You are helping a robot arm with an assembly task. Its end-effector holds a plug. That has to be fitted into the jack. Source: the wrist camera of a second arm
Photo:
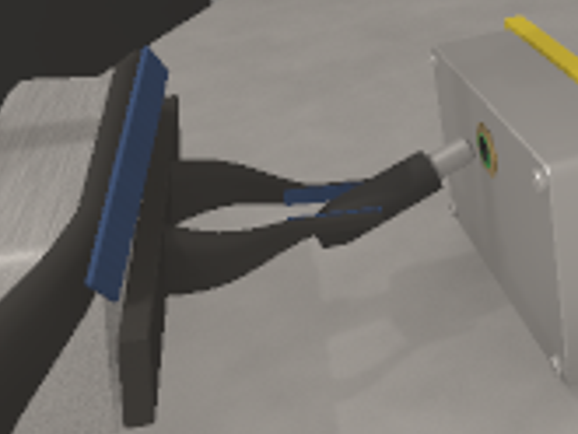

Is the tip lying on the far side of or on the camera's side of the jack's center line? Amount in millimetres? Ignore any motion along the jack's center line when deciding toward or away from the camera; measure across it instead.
Unclear from this view: somewhere between 2.0 mm to the camera's side and 17.0 mm to the far side. I'd look again from closer, or from another side.
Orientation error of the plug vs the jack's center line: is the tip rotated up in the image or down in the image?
Up
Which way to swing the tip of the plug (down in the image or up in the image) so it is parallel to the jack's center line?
Down
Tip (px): x=470, y=146
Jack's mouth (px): x=484, y=150
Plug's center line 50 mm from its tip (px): x=321, y=232
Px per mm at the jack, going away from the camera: 0.8
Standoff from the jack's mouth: 2.7 mm
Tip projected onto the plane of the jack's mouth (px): x=478, y=144
